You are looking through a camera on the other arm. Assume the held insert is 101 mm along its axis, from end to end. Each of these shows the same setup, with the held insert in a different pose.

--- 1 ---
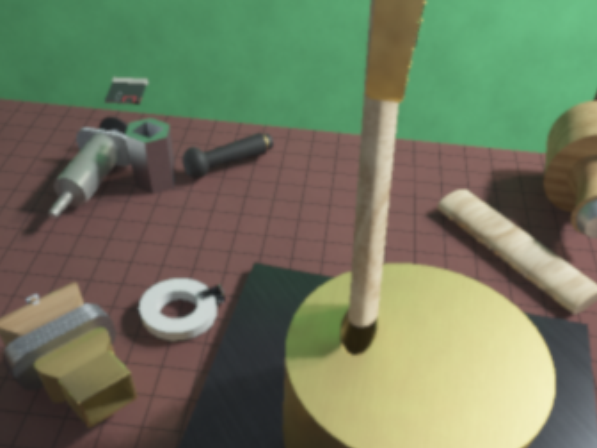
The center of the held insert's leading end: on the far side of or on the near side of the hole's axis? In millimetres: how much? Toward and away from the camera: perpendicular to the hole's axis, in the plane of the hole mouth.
Far side, 2.2 mm

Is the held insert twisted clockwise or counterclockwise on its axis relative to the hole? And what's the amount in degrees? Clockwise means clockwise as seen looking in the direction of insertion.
0°
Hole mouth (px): (358, 327)
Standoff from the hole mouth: 5.8 mm

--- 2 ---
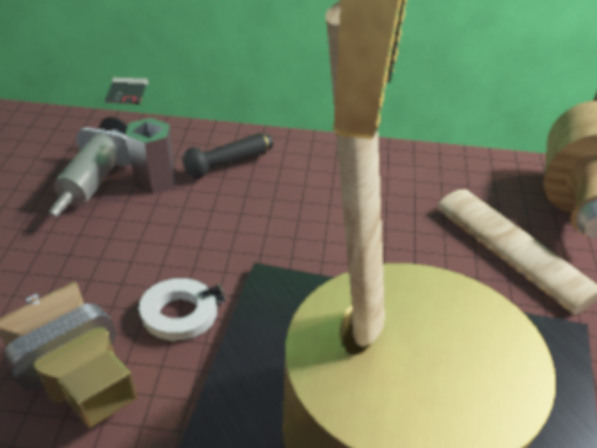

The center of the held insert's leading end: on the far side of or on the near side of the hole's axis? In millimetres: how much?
0.0 mm

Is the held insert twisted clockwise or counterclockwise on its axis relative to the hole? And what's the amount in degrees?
Clockwise, 1°
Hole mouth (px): (358, 327)
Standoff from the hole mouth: 3.5 mm
